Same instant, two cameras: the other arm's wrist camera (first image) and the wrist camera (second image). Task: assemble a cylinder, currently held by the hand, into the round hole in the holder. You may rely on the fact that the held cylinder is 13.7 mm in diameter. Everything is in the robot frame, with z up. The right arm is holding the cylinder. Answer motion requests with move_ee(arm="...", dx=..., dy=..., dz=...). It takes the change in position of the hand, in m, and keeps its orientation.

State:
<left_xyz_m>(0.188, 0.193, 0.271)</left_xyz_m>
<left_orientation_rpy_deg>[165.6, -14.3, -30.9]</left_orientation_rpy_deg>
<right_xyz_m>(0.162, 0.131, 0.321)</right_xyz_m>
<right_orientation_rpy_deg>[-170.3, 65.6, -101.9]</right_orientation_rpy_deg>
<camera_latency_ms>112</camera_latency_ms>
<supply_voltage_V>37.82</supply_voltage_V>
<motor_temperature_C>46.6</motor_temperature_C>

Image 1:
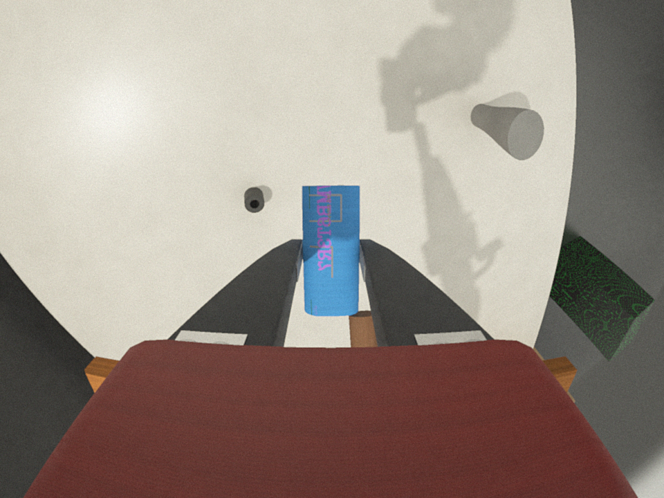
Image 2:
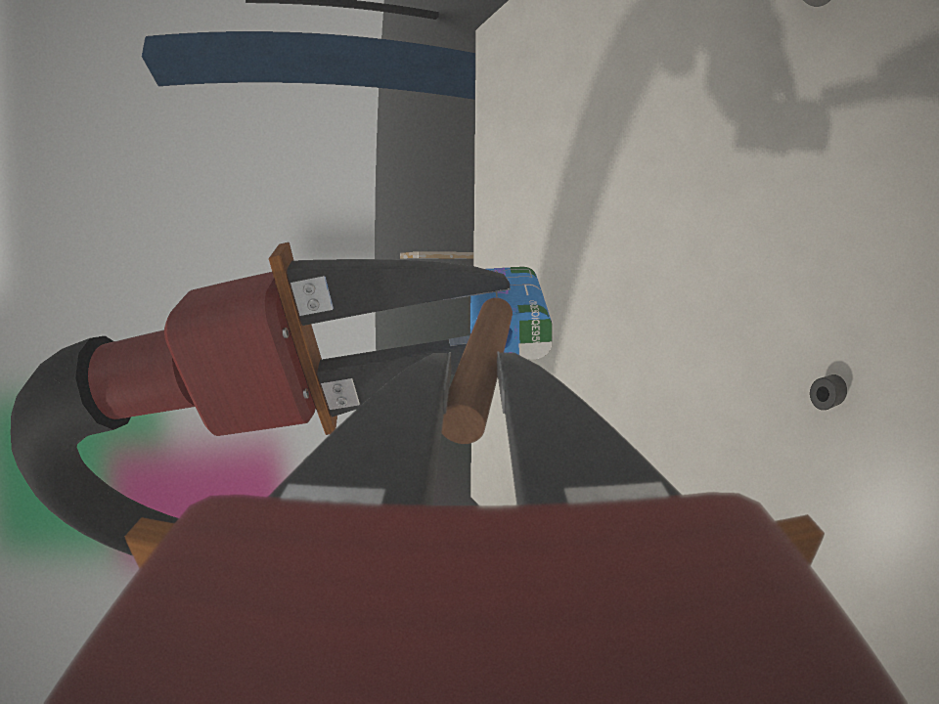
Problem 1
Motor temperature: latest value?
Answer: 46.6 C

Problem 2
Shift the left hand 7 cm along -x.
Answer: move_ee(arm="left", dx=-0.070, dy=0.000, dz=0.000)
